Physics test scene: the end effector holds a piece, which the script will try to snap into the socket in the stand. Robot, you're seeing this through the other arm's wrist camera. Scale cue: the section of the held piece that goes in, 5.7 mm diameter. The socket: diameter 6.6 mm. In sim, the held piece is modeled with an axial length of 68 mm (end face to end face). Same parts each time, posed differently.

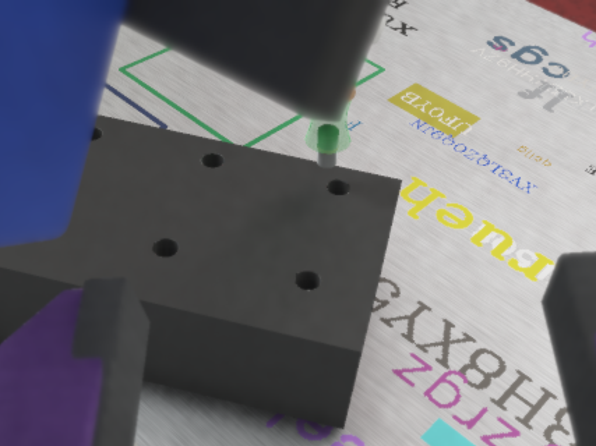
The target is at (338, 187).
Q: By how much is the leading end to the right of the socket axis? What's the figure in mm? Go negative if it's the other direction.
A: -4
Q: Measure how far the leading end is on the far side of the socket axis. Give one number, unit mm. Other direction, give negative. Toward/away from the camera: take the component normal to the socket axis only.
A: 2

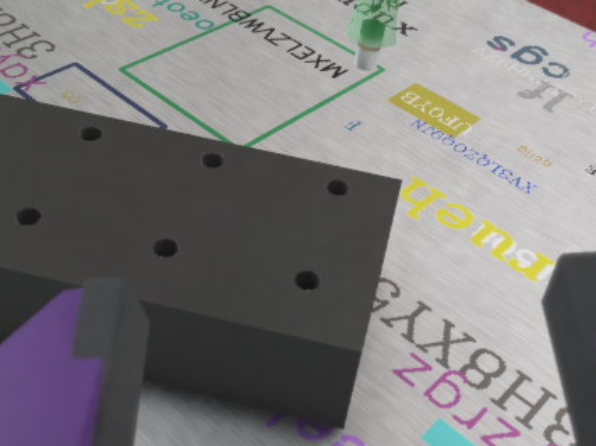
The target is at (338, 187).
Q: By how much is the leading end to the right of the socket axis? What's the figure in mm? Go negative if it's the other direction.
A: 2
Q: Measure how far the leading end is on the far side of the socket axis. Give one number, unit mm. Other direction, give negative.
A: 5

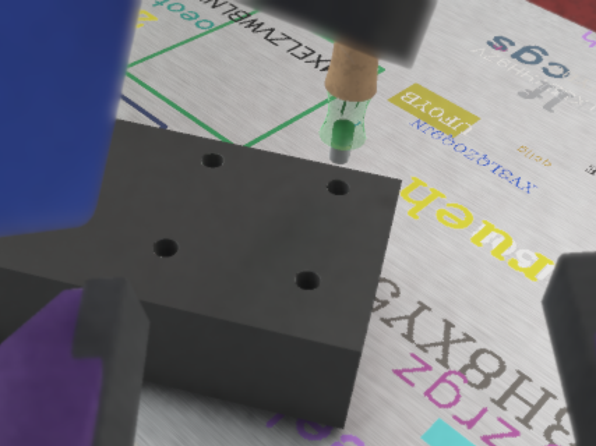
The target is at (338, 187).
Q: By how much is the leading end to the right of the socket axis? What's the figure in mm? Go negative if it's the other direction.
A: -1
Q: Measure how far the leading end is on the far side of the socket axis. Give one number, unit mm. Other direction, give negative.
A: -2

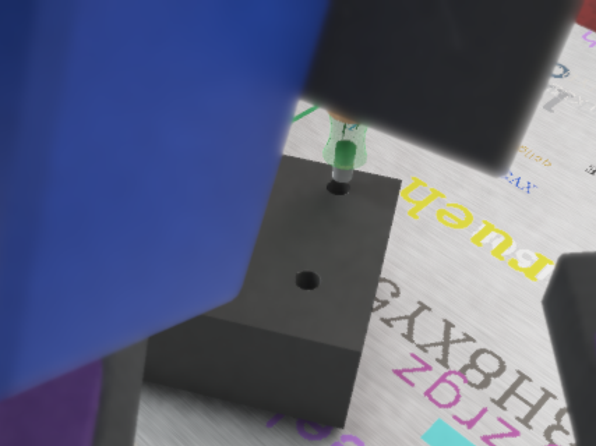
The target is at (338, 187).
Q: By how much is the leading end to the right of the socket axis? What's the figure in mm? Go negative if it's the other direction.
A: 1
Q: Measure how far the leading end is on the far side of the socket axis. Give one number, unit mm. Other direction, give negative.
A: 1

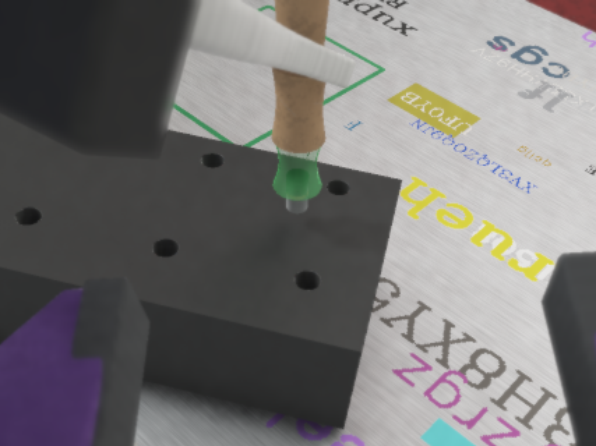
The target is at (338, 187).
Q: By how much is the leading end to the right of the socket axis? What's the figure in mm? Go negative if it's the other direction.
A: -11
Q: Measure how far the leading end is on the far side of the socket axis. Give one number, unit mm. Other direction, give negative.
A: -16

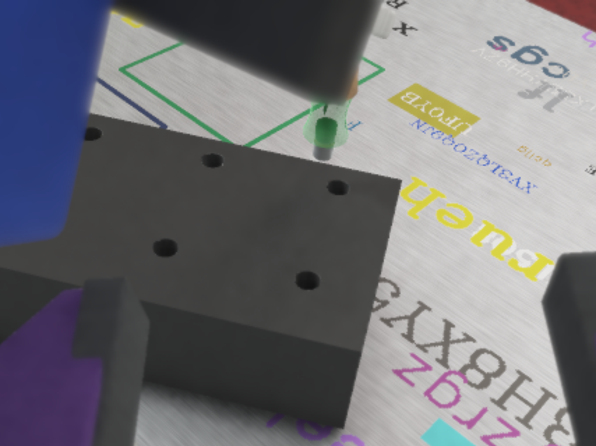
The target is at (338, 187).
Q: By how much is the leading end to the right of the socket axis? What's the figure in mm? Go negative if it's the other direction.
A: -6
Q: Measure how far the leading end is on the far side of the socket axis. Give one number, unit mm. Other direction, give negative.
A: 2

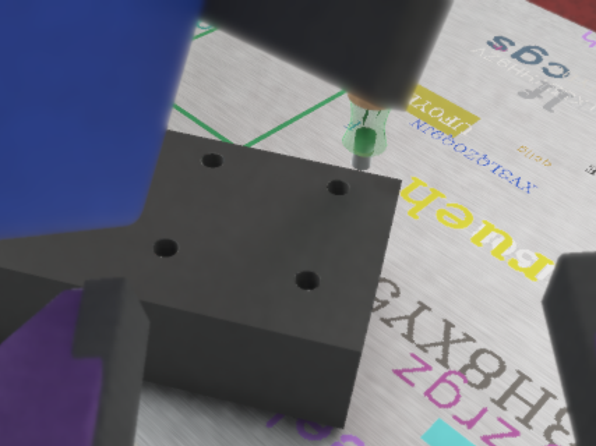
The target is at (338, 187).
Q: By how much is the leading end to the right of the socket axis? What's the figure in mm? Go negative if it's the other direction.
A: 5
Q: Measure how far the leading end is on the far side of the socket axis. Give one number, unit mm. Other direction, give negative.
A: 4

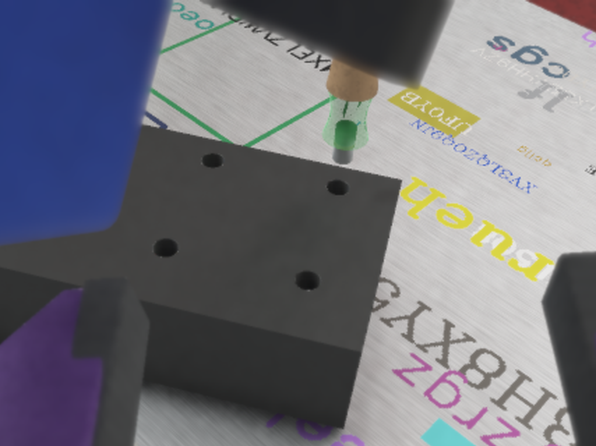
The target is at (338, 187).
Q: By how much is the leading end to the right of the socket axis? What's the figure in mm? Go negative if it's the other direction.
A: 0
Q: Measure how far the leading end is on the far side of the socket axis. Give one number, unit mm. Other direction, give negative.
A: 0
